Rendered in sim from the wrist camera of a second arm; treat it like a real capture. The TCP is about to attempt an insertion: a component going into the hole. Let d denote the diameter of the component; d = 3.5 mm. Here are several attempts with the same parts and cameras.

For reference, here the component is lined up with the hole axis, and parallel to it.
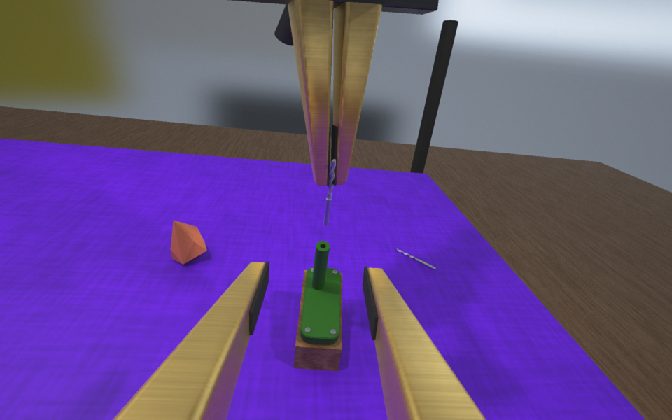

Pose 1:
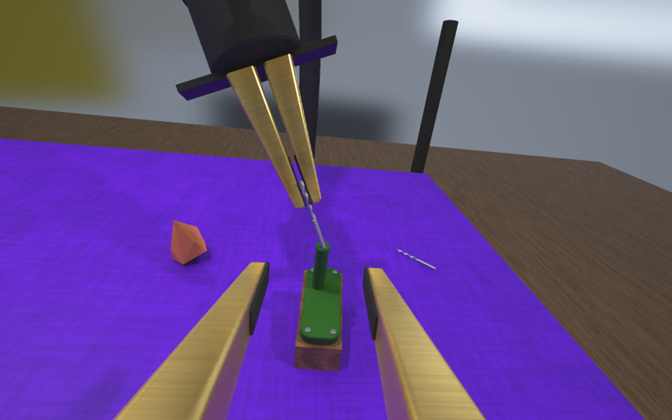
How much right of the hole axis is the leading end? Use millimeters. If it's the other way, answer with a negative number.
1.0
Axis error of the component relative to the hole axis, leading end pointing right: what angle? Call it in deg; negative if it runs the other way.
24
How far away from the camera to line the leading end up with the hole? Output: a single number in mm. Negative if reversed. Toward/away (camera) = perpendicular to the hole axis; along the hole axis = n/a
3.2
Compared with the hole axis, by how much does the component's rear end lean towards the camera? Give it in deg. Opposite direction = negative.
-19
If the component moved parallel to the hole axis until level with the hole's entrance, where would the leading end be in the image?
(323, 249)
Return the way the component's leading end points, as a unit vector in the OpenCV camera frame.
[0.29, 0.89, 0.34]

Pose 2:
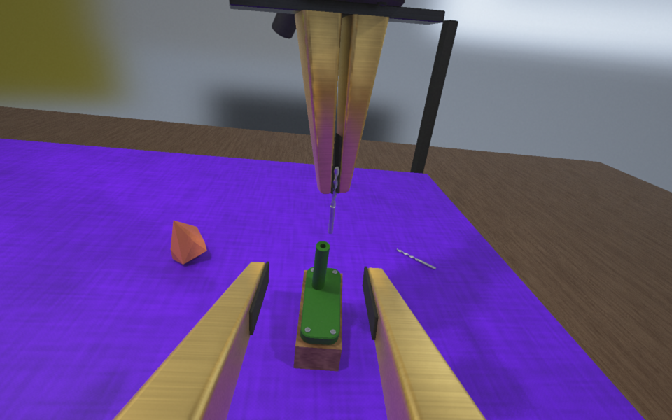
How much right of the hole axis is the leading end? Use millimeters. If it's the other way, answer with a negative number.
4.1
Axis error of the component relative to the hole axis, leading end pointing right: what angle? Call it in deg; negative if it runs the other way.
2
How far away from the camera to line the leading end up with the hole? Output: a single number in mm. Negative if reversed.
2.6
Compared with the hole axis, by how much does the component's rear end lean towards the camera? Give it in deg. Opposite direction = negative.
-2
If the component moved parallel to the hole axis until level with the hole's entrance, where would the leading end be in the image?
(328, 249)
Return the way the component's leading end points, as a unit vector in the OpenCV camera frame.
[-0.08, 0.78, 0.62]

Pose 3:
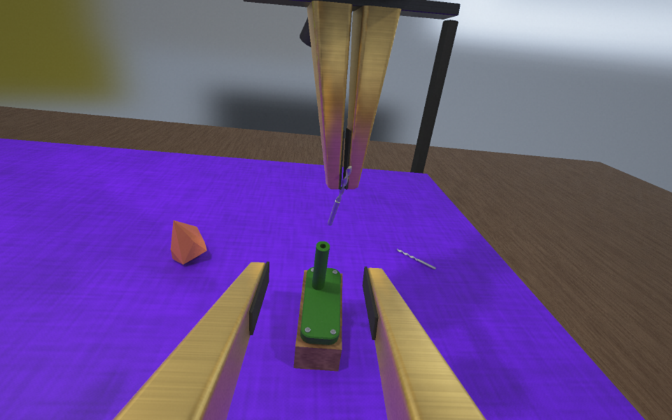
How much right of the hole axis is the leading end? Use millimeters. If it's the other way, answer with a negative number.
2.8
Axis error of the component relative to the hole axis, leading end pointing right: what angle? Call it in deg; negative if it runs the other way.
-8
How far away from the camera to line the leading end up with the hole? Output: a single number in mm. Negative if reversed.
-0.9
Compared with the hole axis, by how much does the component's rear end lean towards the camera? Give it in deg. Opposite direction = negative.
6
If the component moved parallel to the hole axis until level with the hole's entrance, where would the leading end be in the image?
(326, 245)
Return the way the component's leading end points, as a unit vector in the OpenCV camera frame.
[-0.24, 0.66, 0.71]
